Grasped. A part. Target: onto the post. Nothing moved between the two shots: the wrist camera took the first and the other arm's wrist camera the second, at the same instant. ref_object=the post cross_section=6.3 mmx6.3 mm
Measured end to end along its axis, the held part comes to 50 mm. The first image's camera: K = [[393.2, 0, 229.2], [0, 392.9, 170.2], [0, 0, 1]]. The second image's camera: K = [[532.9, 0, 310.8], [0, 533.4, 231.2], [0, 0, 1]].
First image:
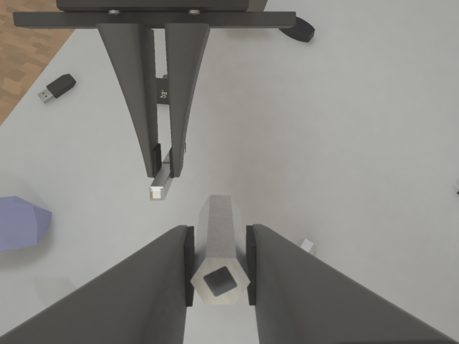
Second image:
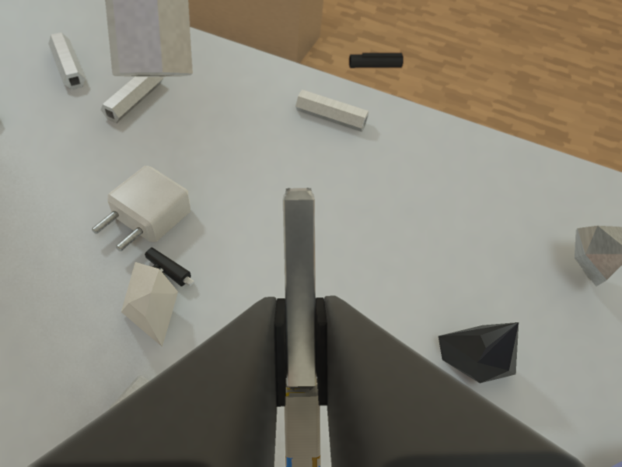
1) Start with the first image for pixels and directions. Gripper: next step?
Twist the part 28° clockwise, as seen from its tail end. Shift the part 26.2 mm to the left and 7.3 mm away from the viewer. Then push it straight on.

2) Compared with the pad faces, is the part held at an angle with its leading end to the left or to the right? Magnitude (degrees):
0°
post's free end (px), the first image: (156, 194)
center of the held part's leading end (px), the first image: (220, 211)
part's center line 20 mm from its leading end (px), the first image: (220, 233)
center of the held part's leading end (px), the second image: (152, 75)
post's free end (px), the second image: (298, 189)
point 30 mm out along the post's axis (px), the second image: (295, 30)
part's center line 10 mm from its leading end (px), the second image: (148, 19)
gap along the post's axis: 22.2 mm
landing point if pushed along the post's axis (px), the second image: (161, 191)
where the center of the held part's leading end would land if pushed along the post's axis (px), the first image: (219, 193)
